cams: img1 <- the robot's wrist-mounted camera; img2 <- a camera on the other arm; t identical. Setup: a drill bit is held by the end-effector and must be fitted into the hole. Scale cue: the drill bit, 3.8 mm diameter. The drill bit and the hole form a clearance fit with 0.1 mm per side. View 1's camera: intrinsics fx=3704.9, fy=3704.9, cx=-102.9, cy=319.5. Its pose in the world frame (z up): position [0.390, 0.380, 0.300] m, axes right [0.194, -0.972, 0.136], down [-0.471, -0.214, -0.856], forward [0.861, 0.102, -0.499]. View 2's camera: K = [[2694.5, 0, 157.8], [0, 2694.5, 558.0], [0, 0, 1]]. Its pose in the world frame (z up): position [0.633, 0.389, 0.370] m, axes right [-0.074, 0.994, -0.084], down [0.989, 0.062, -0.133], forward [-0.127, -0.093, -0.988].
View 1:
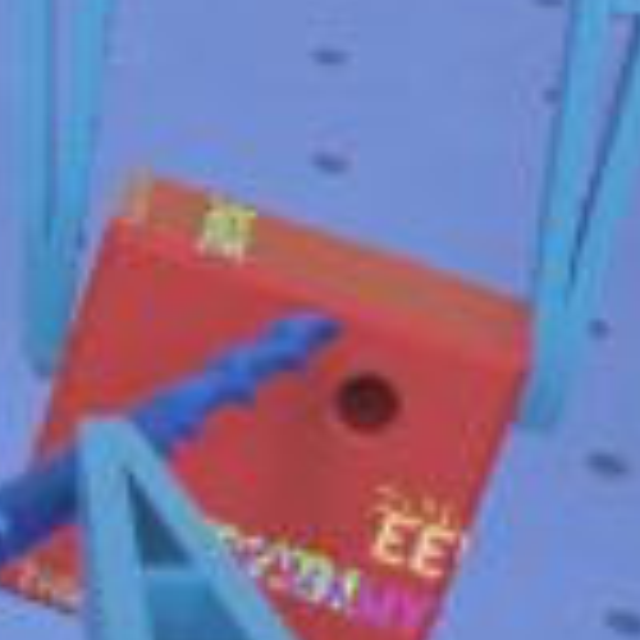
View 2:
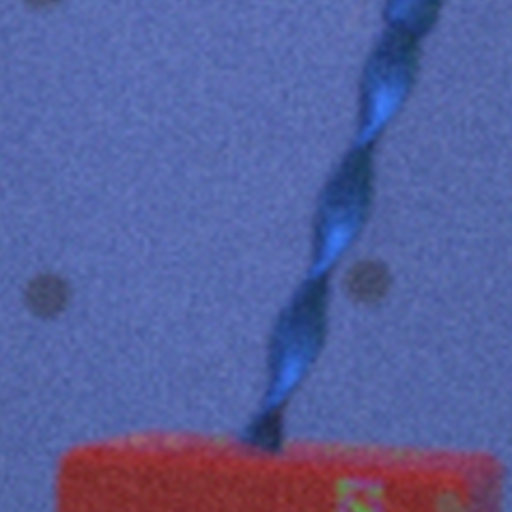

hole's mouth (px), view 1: (365, 408)
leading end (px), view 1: (316, 331)
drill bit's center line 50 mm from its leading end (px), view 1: (14, 518)
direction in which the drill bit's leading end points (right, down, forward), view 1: [0.42, -0.19, 0.89]
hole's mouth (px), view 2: (204, 449)
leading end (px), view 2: (259, 448)
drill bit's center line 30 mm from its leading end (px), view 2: (402, 35)
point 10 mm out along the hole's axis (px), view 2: (212, 310)
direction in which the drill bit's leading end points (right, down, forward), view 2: [-0.32, 0.94, 0.12]
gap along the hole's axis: 0.6 mm
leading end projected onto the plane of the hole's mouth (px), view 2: (258, 457)
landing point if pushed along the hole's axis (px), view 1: (317, 328)

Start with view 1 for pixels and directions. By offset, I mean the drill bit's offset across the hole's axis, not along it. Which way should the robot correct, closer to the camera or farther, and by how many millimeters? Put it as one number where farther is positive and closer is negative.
+4.8 mm

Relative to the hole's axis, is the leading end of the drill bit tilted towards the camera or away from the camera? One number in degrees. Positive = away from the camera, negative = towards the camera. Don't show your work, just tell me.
1

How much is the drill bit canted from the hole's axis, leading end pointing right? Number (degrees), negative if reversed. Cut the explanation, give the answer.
16

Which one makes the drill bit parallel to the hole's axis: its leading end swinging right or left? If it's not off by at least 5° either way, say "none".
left

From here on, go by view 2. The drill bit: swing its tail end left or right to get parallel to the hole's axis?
left
